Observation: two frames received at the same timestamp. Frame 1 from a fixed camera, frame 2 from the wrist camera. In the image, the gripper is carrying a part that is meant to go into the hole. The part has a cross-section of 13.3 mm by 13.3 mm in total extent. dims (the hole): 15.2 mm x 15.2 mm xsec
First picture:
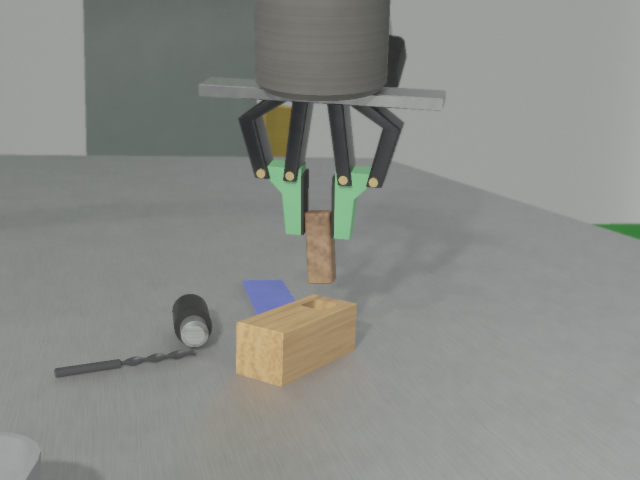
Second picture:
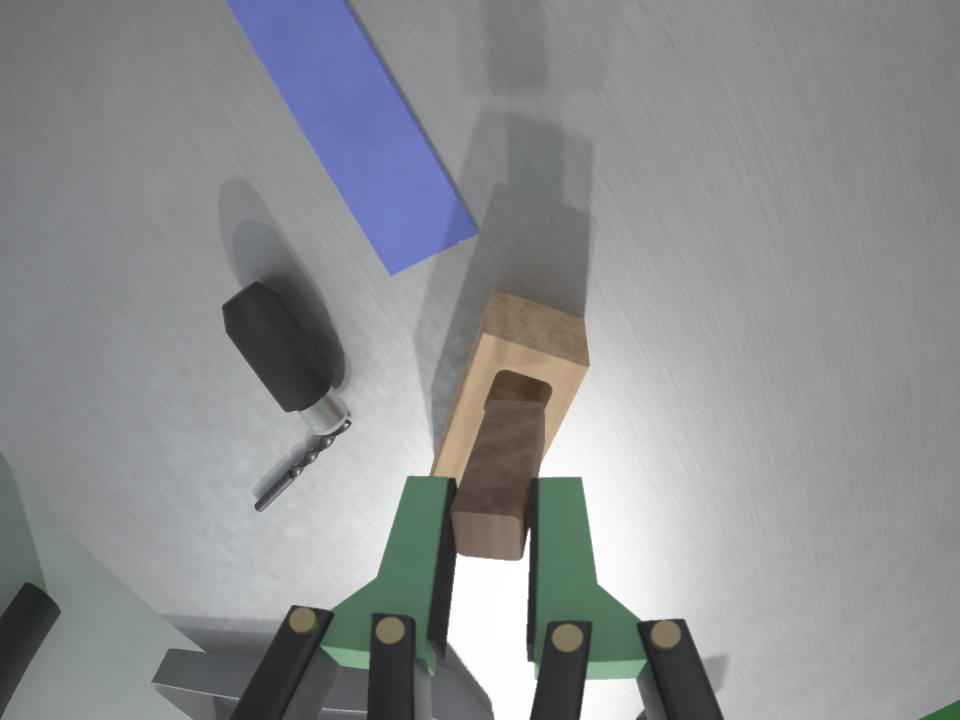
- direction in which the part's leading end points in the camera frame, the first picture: [0.04, 0.99, 0.15]
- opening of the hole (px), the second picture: (517,399)
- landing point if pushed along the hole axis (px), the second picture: (519,394)
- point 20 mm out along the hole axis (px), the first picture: (320,267)

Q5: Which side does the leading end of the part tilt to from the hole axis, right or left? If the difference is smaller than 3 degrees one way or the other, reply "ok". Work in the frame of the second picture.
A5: right

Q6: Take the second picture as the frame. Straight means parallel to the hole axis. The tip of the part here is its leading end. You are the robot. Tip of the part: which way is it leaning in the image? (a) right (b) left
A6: a

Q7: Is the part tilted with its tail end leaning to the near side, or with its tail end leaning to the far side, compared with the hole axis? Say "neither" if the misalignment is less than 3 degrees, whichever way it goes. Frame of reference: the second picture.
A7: neither
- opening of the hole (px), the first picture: (319,304)
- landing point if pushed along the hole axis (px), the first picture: (321,304)
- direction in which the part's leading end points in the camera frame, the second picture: [0.20, -0.47, 0.86]

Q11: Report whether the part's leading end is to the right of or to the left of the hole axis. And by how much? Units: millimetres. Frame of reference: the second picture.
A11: 0 mm

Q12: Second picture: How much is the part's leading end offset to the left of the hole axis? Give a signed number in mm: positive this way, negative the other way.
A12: 0

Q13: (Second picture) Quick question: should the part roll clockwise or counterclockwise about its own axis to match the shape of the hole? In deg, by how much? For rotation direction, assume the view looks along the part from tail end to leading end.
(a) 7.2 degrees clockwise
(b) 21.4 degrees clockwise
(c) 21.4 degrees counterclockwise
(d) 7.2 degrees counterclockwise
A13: b

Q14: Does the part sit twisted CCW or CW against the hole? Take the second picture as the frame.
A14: It sits twisted 21.4° CCW.

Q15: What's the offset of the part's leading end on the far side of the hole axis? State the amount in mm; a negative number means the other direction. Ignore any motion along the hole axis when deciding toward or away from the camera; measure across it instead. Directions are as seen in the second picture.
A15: -2

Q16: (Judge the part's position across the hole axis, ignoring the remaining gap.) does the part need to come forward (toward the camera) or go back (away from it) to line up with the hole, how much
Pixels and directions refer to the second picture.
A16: back, 2 mm
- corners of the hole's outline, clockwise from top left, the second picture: (498,366), (555,385), (535,430), (480,413)
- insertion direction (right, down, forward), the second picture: [0.11, -0.50, 0.86]
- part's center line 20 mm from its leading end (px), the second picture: (502,478)
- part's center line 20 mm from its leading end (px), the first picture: (320,243)
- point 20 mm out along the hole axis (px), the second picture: (512,449)
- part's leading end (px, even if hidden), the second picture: (516,423)
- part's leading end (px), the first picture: (322,281)
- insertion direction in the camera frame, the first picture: [-0.04, 0.98, 0.20]

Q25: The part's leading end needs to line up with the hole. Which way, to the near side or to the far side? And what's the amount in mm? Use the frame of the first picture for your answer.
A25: 1 mm to the near side
